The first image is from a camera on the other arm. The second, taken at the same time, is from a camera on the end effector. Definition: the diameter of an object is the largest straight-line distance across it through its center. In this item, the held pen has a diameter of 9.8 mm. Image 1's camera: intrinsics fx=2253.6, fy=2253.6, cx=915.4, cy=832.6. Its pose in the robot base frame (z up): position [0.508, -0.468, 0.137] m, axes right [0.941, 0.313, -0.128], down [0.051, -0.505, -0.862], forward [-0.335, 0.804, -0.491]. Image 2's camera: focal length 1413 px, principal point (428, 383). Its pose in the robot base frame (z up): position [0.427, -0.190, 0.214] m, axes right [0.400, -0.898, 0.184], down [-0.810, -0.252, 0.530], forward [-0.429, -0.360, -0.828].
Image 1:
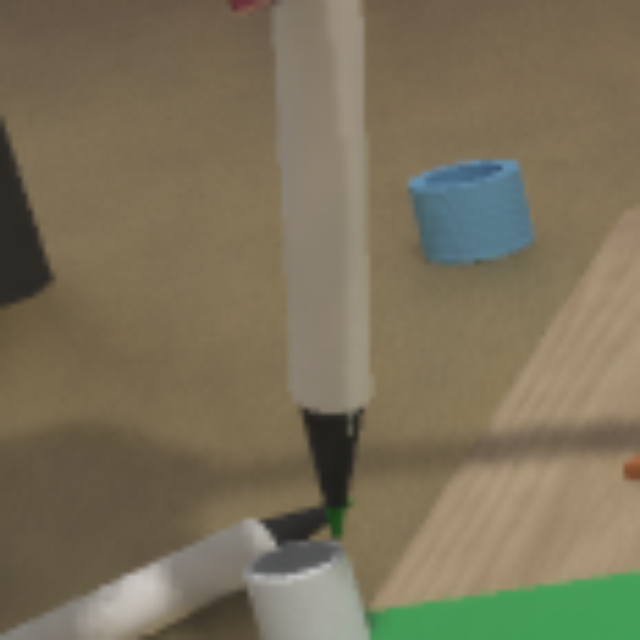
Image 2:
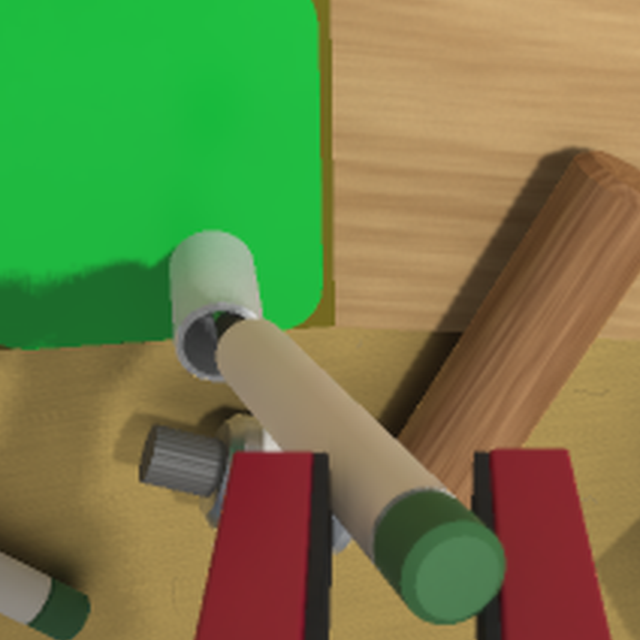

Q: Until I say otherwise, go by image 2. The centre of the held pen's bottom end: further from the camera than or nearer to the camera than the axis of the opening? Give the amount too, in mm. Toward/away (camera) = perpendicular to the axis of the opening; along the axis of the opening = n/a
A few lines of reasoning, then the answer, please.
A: Image 2: leading end at (216, 314), opening at (221, 344)
Image 1: leading end at (336, 538), opening at (294, 558)
Let g be the gap along the axis, d the offset away from image 2's camera, and s the offset to the right in image 2
s ≈ -0.2 mm
In image 2 it looks -4.3 mm out along the axis: 0.51 g + 0.86 d = -4.3
In image 1 it looks 1.3 mm out along the axis: 0.94 g + 0.07 d - 0.33 s = 1.3
Solving: g = 1.8 mm, d = -6.0 mm
Answer: Nearer, 6.0 mm

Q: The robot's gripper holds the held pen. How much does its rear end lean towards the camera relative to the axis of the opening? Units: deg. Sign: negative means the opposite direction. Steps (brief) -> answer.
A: Leading end at (216, 314)
50 mm back along its center line: (315, 422)
If it were straight, that would be at (242, 527)
The difference has a component of 82.7 px nearer to the camera
At about 7.11 px/mm, that's 82.7 / 7.11 = 11.6 mm
Its rear end leans asin(11.6 / 50) = 13° that way, so its leading end points further from the camera
Answer: 13

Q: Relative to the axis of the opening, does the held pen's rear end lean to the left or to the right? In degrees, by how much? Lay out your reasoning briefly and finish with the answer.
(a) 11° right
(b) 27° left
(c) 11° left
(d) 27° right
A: Leading end at (216, 314)
50 mm back along its center line: (315, 422)
If it were straight, that would be at (242, 527)
The difference has a component of 84.2 px to the right
At about 8.85 px/mm, that's 84.2 / 8.85 = 9.5 mm
Its rear end leans asin(9.5 / 50) = 11° that way, so its leading end points to the left
Answer: a
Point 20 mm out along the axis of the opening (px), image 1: (252, 413)
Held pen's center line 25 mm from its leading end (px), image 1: (330, 367)
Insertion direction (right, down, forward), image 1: [0.13, 0.86, 0.49]
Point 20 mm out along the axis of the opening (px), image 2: (230, 418)
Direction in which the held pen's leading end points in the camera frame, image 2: [-0.36, -0.29, 0.89]
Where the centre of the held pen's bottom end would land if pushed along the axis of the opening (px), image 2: (215, 308)
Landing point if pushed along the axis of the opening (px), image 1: (340, 550)

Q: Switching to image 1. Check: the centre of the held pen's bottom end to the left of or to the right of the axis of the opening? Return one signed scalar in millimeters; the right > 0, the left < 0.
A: 6.0
